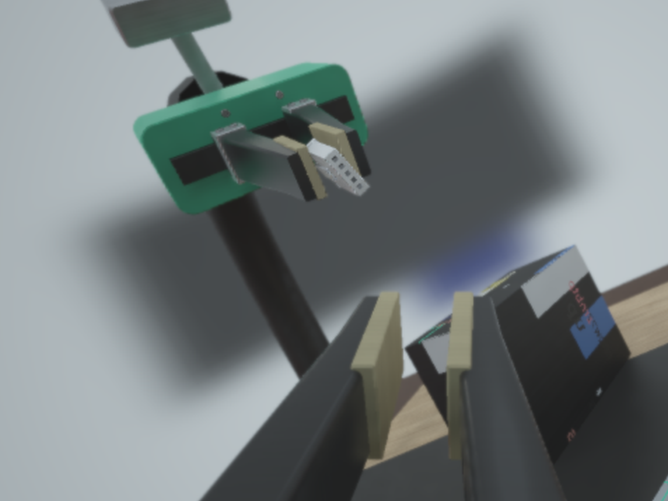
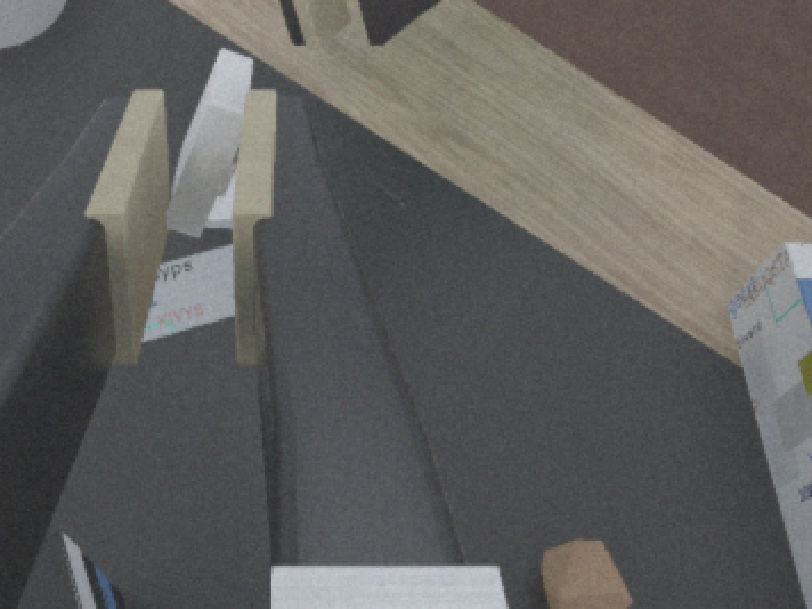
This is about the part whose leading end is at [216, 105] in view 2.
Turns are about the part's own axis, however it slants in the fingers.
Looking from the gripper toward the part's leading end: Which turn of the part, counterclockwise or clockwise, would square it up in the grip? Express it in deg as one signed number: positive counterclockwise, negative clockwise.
22
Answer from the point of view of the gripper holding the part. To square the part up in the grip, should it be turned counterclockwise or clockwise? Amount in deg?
counterclockwise, 22 deg
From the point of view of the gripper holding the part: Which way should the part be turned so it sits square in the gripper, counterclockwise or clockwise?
counterclockwise
